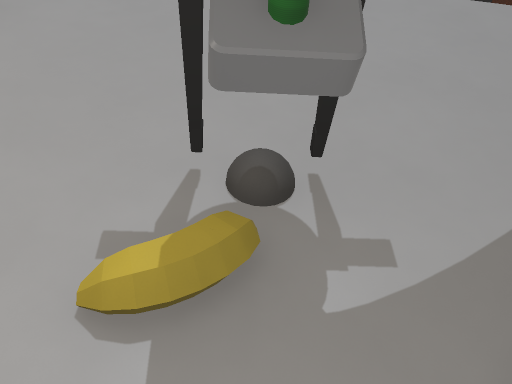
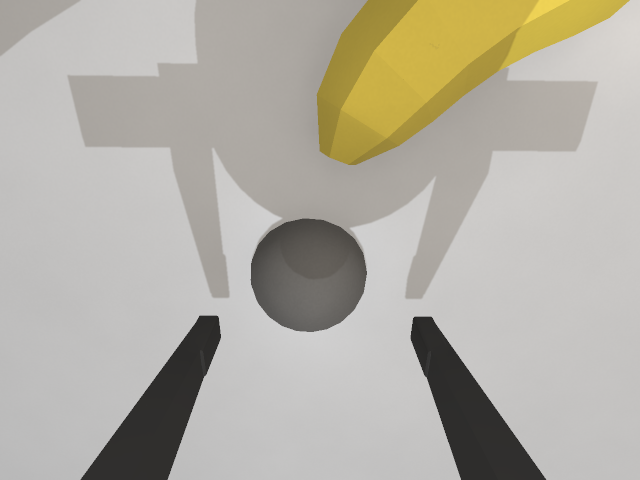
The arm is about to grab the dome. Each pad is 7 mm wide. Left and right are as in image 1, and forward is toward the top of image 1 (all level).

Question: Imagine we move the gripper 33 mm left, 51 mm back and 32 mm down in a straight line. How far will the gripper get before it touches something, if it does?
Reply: About 19 mm
